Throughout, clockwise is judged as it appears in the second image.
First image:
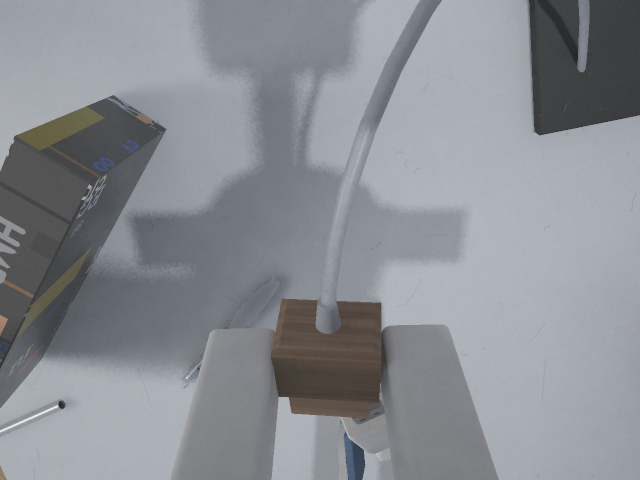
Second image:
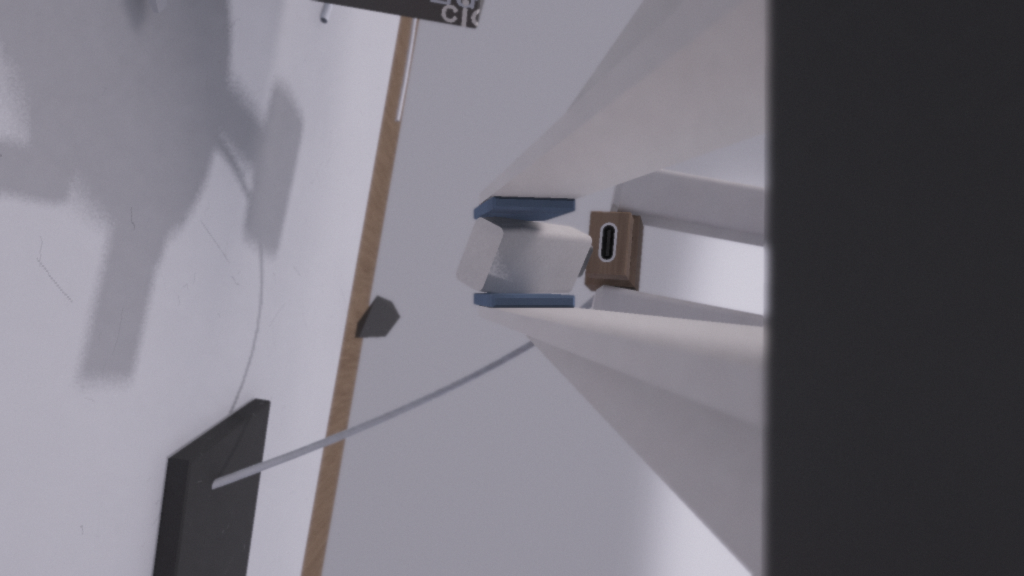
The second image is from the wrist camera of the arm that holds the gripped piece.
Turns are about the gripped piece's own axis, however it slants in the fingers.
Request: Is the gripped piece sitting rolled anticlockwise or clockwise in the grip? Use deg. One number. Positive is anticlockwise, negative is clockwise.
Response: -25
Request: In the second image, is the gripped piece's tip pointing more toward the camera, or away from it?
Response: Away
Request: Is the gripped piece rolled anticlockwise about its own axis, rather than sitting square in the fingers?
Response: No
